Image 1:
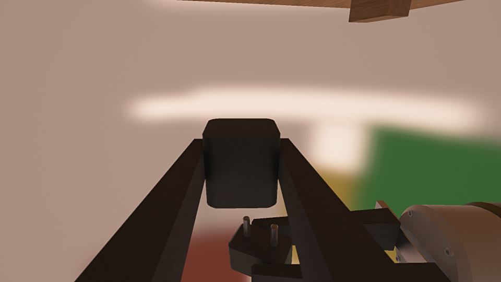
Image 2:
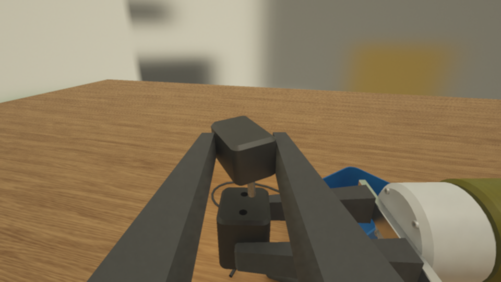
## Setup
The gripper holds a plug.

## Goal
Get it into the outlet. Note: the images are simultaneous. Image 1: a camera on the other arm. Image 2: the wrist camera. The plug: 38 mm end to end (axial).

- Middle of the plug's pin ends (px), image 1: [260, 221]
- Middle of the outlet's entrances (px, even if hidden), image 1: [242, 192]
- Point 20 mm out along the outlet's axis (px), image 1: [243, 219]
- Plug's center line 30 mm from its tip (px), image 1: [260, 256]
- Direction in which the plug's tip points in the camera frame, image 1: [-0.04, -0.92, -0.40]
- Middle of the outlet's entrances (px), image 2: [243, 202]
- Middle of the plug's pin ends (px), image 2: [245, 186]
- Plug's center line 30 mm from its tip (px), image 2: [241, 142]
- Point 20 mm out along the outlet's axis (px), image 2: [243, 177]
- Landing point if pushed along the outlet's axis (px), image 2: [245, 213]
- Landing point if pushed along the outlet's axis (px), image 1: [260, 193]
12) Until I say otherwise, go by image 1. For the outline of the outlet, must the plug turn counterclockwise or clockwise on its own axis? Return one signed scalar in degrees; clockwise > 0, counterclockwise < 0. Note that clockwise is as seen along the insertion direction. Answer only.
+27
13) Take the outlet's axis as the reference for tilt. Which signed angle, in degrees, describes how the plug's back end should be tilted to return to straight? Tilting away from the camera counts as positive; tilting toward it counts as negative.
-3°
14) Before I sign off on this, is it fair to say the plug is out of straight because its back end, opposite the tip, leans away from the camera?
Yes
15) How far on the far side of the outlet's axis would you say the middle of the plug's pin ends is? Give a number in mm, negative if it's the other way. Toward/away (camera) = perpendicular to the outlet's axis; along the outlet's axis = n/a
-1
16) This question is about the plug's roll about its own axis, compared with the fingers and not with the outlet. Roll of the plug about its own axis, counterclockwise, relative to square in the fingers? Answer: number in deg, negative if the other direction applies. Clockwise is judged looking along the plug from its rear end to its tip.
+24
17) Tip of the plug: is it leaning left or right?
Left.
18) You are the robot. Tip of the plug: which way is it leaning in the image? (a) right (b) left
b
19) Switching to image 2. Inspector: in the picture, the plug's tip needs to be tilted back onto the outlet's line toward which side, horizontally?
Left
